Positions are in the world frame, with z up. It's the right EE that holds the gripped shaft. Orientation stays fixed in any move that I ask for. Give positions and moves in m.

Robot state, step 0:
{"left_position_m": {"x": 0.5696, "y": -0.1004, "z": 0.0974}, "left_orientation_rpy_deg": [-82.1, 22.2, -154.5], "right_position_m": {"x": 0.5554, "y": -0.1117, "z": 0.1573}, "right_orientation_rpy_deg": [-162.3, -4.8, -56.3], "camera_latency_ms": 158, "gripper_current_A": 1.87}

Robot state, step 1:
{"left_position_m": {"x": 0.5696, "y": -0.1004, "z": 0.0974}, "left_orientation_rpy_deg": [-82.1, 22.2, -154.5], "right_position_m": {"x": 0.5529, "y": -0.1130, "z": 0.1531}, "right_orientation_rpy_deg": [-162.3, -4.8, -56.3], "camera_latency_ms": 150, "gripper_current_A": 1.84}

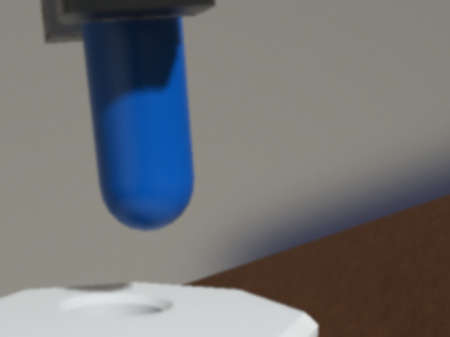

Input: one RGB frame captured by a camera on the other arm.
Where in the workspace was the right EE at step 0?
{"x": 0.5554, "y": -0.1117, "z": 0.1573}
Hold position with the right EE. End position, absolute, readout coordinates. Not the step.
{"x": 0.5529, "y": -0.1130, "z": 0.1531}
